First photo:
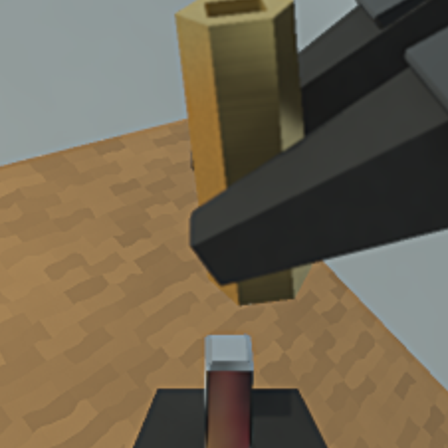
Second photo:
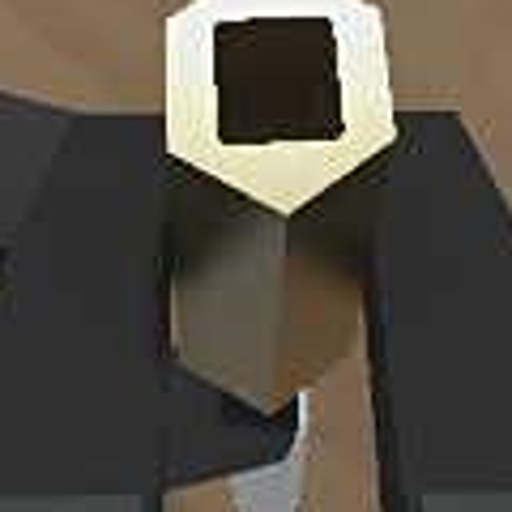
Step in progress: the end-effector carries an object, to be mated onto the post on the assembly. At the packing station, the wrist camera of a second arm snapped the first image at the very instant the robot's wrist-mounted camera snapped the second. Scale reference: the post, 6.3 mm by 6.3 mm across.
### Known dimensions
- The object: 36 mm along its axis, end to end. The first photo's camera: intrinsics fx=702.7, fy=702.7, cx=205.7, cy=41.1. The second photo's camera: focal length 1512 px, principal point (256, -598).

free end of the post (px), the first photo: (228, 347)
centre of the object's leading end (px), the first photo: (260, 273)
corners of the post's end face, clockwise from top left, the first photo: (209, 333), (247, 333), (249, 362), (209, 362)
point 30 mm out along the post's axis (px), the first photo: (232, 151)
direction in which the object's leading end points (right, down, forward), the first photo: [0.11, 0.94, 0.32]
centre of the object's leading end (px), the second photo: (262, 302)
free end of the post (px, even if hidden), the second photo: (263, 278)
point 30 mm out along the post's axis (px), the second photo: (262, 170)
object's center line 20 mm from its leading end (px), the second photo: (269, 193)
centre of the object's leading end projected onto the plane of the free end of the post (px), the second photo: (263, 337)
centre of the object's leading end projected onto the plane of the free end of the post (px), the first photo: (257, 347)
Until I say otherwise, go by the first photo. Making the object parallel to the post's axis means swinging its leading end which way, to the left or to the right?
left
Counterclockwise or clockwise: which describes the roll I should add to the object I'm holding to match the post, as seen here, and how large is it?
Clockwise, 3°.
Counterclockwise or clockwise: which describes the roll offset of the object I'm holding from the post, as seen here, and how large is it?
Counterclockwise, 3°.
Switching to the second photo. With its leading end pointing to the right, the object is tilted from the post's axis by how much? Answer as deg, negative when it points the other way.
-1
